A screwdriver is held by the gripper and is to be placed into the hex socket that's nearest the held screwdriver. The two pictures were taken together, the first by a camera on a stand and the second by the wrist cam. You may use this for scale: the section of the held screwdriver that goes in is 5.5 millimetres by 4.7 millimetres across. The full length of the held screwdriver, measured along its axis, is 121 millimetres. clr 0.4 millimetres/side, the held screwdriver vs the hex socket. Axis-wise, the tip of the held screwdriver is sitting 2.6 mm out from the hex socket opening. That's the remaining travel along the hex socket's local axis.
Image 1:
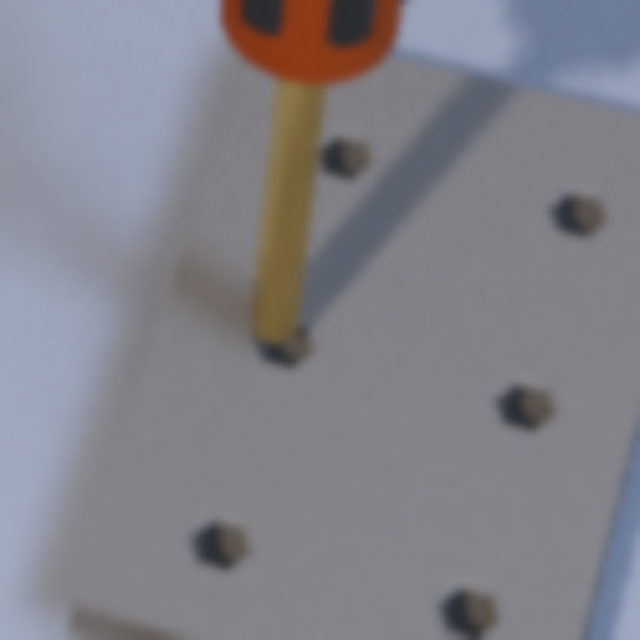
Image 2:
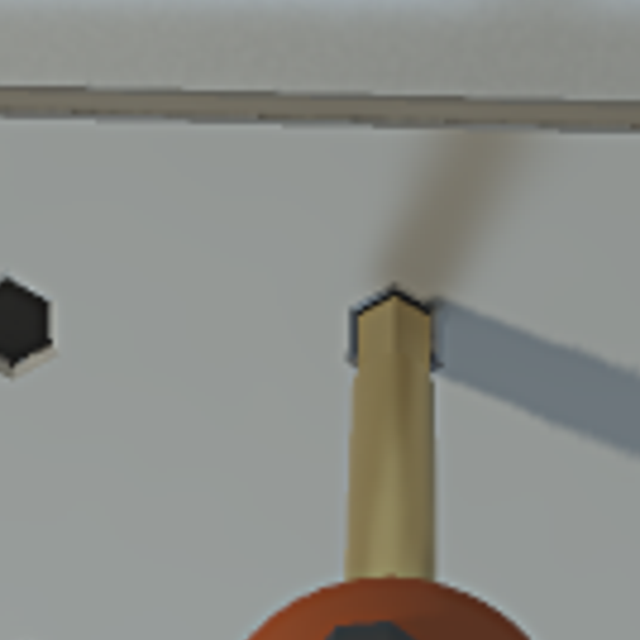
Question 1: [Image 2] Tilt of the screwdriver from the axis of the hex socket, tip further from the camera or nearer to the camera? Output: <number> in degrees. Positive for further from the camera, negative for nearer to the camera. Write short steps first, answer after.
If it were straight, the screwdriver would be seen about 19° from end-on
It's seen about 22° from end-on
Its rear end leans 22 - 19 = 3° further from the camera, so its tip points nearer to the camera
Answer: -3
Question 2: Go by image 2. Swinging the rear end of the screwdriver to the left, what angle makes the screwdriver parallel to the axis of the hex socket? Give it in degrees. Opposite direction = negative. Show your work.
Tip at (394, 333)
30 mm back along its center line: (391, 526)
If it were straight, that would be at (367, 500)
The difference has a component of 28.3 px to the right
At about 16.71 px/mm, that's 28.3 / 16.71 = 1.7 mm
Its rear end leans asin(1.7 / 30) = 3° that way, so its tip points to the left
Answer: 3
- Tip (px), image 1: (273, 326)
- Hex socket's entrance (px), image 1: (283, 341)
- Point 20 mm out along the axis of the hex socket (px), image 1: (284, 239)
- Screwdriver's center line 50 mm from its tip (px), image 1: (305, 47)
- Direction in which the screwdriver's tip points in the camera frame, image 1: [0.04, 0.72, 0.69]
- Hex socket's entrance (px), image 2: (396, 337)
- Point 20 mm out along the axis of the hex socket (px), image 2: (379, 443)
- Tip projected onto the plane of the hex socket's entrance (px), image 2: (396, 321)
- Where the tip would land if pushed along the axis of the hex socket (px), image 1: (273, 338)
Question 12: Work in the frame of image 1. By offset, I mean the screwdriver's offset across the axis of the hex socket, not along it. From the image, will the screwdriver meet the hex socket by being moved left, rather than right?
No
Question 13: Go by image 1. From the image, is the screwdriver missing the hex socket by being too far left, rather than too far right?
Yes
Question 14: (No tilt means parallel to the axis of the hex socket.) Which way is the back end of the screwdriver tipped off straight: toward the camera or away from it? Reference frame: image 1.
The back end is tipped away from the camera.
